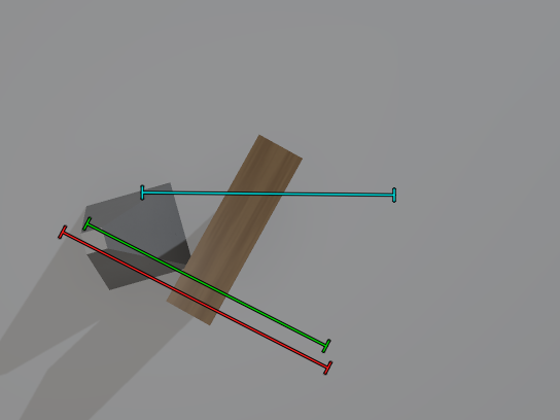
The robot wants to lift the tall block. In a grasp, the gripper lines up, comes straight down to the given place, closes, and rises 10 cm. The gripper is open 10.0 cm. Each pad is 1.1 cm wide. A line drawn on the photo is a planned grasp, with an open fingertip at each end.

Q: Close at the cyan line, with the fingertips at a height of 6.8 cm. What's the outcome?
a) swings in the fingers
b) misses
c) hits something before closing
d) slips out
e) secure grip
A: e
